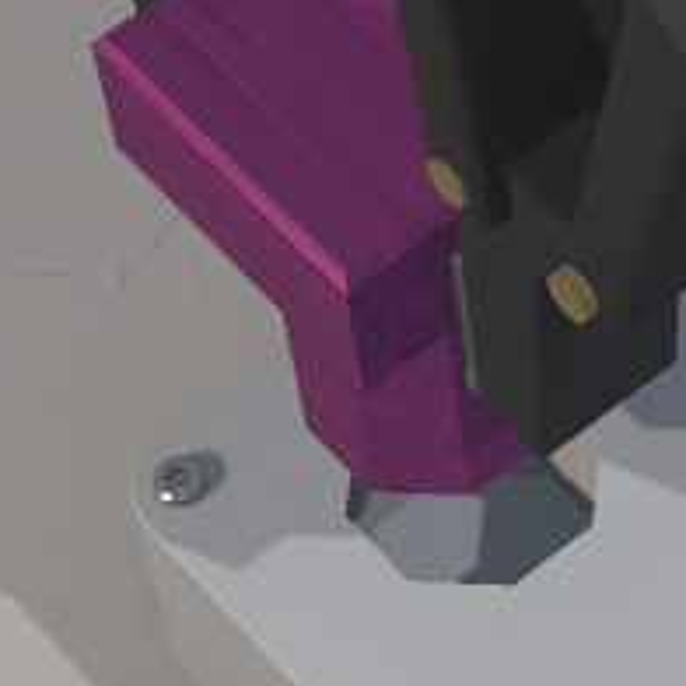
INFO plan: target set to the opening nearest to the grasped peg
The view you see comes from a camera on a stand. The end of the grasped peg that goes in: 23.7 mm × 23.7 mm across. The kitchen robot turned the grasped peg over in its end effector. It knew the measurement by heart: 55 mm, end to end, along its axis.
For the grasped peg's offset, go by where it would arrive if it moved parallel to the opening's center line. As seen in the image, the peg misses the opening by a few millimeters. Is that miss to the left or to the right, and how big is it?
To the left, 2.7 mm
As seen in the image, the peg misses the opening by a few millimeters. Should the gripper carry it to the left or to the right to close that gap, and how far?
To the right, 2.7 mm
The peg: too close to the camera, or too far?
Too close
